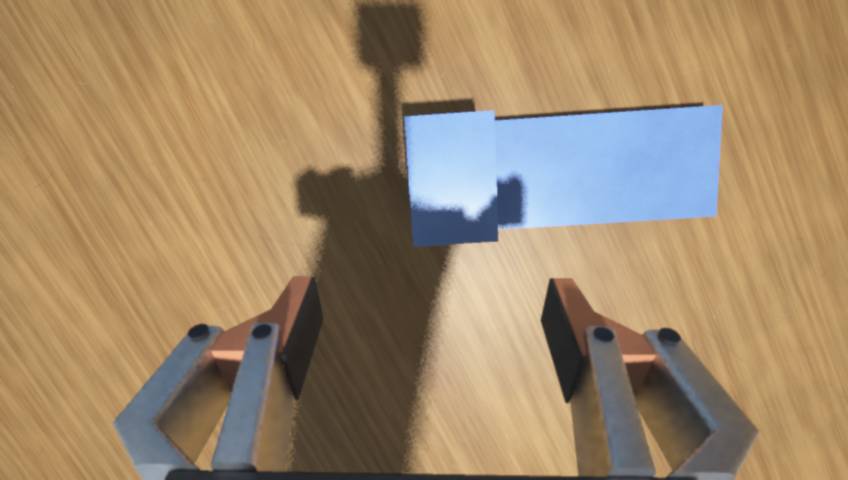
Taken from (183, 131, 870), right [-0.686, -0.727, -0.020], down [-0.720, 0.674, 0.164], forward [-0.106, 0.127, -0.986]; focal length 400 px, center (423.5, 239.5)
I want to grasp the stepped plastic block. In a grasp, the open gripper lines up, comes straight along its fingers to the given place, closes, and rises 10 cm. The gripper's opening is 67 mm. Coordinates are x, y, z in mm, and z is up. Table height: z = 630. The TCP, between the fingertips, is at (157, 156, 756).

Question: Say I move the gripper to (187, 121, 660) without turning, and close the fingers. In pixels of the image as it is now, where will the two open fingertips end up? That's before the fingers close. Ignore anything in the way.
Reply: (376, 154) and (507, 154)

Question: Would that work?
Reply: Yes

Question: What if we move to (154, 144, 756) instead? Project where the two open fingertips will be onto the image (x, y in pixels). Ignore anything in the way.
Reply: (355, 275) and (583, 277)

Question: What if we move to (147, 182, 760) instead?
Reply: (279, 381) and (504, 383)

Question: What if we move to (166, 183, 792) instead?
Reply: (156, 401) and (467, 405)

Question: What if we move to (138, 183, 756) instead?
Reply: (302, 396) and (517, 399)

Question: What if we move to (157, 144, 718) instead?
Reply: (368, 247) and (541, 248)

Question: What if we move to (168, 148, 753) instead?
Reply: (316, 250) and (540, 251)

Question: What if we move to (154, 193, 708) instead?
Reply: (296, 323) and (452, 325)

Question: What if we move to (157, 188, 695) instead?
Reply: (308, 302) and (454, 303)
